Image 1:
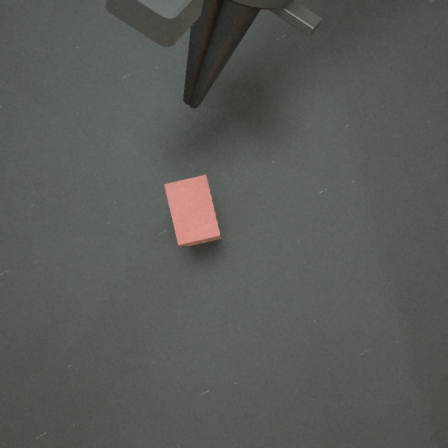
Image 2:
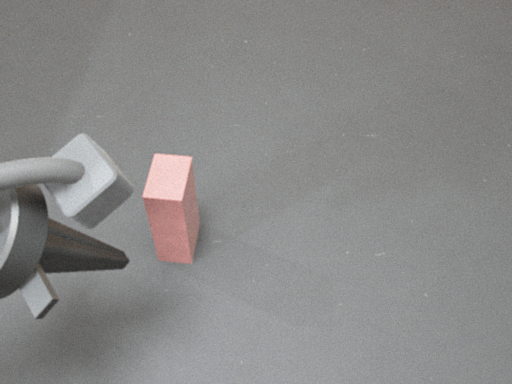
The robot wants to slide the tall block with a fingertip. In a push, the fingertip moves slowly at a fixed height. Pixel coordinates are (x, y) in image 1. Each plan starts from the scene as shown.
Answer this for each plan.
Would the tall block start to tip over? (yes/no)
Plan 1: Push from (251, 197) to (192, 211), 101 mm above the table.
yes
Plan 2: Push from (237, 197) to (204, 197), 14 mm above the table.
no
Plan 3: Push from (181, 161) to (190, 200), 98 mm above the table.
yes
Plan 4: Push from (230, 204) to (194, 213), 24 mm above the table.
no
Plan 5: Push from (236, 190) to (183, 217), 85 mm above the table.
yes
